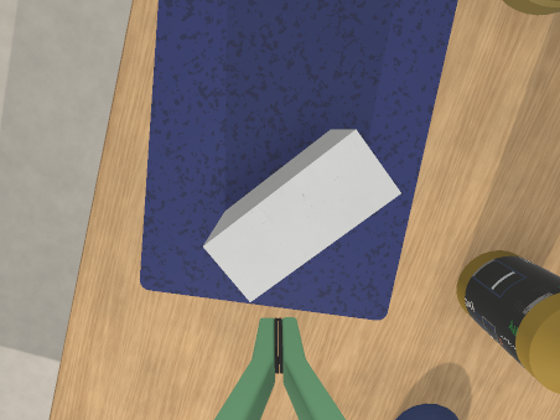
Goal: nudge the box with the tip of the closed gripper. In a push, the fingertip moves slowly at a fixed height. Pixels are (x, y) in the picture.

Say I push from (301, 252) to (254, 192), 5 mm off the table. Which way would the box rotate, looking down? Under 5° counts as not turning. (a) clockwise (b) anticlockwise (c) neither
a
